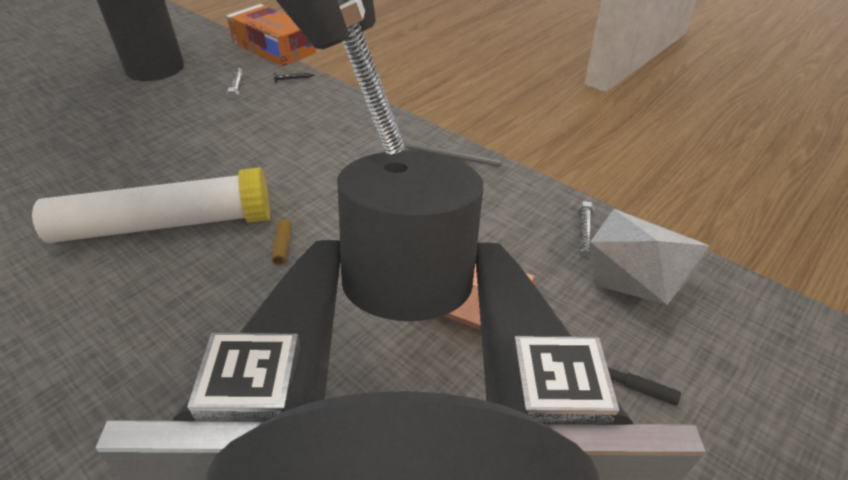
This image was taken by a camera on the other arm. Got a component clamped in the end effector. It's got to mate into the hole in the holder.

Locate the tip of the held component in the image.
[395, 149]
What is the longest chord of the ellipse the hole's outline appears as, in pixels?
25
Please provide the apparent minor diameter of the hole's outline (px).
10
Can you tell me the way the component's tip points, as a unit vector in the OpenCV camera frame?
[0.27, 0.70, 0.66]
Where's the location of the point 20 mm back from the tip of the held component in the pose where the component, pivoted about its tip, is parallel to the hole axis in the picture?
[396, 67]
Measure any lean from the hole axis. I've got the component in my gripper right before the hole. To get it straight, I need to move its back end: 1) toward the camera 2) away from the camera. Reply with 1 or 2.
2
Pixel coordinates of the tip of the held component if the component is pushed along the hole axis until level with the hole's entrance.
[395, 168]
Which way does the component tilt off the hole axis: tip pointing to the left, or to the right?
Right
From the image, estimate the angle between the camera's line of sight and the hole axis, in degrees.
66
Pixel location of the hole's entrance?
[395, 167]
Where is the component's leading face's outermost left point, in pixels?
[386, 151]
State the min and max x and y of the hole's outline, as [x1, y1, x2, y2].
[383, 162, 407, 172]
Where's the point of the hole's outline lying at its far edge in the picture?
[395, 162]
